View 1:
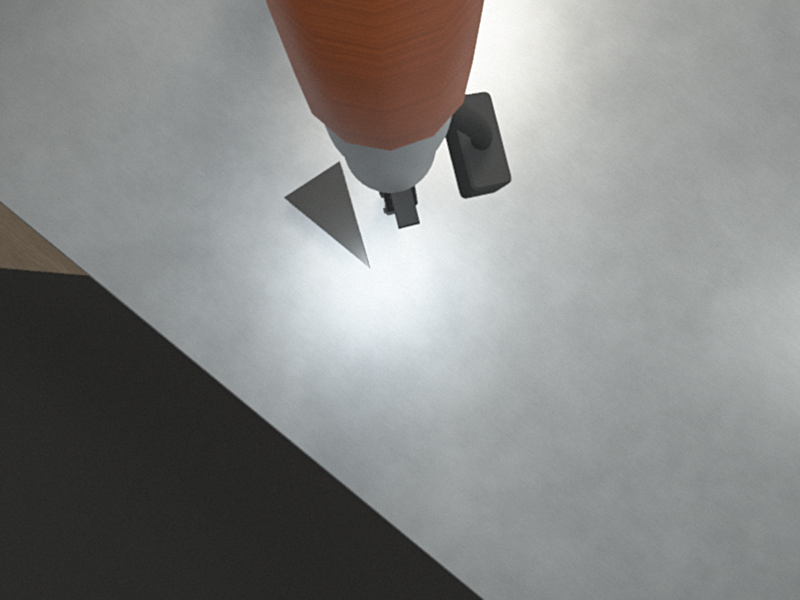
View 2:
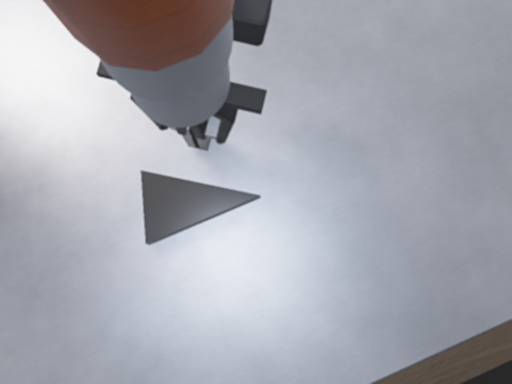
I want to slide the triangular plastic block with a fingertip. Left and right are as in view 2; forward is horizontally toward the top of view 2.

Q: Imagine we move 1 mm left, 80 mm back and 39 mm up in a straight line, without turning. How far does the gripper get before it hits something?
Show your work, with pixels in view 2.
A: Path of the gripper's tip: (200, 138) to (193, 229)
Height above the table: 8 mm to 47 mm
Nothing is in the way.
Answer: All the way
